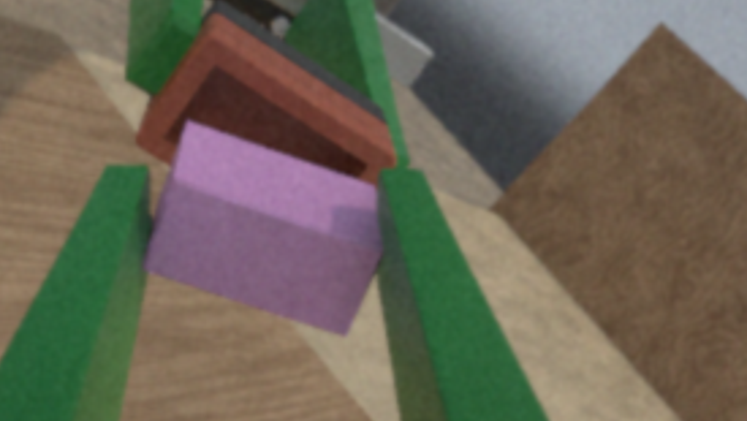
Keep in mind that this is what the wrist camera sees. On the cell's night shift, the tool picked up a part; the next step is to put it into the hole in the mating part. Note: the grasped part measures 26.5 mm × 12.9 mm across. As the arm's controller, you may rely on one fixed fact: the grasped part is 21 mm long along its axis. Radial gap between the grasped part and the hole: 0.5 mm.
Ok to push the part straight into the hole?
No. Twist the part 14° clockwise, as seen from its rear end. Then push it straight in.
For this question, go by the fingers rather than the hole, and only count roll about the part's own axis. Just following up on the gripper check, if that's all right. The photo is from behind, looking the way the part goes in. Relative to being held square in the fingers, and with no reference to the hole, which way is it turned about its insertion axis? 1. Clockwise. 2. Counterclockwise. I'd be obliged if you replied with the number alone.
1
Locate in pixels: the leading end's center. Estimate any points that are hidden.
[265, 194]
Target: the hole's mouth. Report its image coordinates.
[266, 151]
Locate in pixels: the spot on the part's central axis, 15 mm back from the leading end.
[263, 241]
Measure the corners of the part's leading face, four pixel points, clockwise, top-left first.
[189, 123], [369, 186], [337, 261], [161, 201]
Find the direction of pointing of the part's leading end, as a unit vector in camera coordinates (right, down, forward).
[0.00, -0.26, 0.97]
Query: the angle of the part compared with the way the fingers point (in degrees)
1
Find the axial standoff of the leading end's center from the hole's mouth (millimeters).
15.8
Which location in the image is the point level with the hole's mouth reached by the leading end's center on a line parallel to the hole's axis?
[266, 152]
